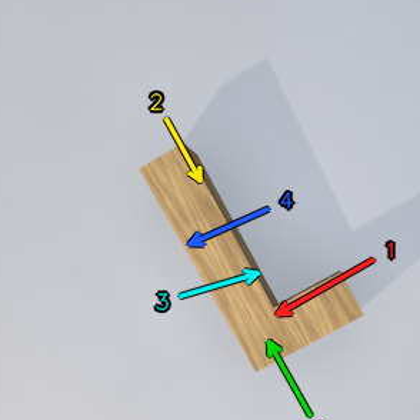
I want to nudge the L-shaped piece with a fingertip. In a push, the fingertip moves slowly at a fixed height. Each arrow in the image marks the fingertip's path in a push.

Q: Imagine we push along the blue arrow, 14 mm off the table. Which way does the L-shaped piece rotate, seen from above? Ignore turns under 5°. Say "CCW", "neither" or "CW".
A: CCW
